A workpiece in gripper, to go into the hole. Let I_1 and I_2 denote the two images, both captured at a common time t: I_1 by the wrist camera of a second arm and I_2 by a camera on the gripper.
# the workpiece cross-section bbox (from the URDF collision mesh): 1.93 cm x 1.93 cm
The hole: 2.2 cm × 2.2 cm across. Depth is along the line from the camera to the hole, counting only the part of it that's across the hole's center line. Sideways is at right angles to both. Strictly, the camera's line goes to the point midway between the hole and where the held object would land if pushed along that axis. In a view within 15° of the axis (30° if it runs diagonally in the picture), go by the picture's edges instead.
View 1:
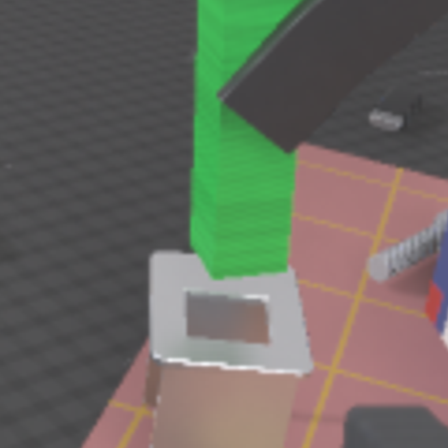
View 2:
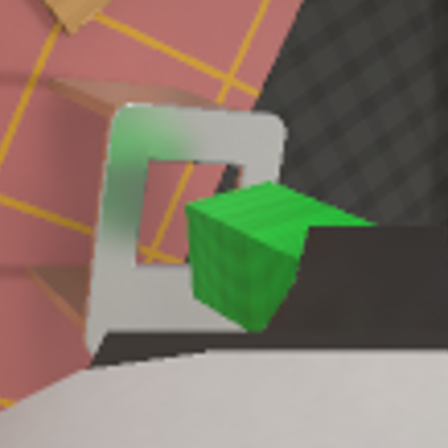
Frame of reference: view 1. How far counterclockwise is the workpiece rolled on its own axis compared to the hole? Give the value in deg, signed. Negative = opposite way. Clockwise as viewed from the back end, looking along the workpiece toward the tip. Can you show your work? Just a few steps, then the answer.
Across its tip, its midline runs from (201, 260) to (273, 253)
Matched to the hole, that would run from (199, 256) to (276, 258)
So it's rolled about 14° counterclockwise
So: 14
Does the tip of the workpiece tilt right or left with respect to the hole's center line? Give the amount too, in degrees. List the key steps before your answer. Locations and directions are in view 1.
Tip at (237, 257)
50 mm back along its center line: (248, 70)
If it were straight, that would be at (267, 72)
The difference has a component of 18.9 px left
At about 4.31 px/mm, that's 18.9 / 4.31 = 4.4 mm
Its back end leans asin(4.4 / 50) = 5° that way, so its tip points right
So: Right, 5 degrees
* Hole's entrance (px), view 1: (228, 316)
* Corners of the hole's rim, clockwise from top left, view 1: (184, 289), (266, 297), (273, 344), (187, 335)
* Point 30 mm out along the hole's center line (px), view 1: (245, 214)
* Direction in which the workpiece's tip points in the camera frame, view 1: [0.04, 0.80, 0.60]
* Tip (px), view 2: (231, 238)
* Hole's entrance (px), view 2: (190, 215)
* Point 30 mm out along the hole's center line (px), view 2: (261, 257)
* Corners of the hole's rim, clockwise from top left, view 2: (150, 161), (244, 166), (228, 266), (136, 266)
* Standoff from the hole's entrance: 17.7 mm
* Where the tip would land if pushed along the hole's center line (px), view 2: (191, 215)
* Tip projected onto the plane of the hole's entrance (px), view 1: (227, 316)
